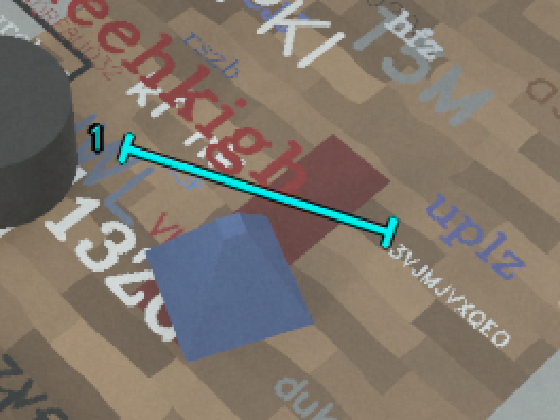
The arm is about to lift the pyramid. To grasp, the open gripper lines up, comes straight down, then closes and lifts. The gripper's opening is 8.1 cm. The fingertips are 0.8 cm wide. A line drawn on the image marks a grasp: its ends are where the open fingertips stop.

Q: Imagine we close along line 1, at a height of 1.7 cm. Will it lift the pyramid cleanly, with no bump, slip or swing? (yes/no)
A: no
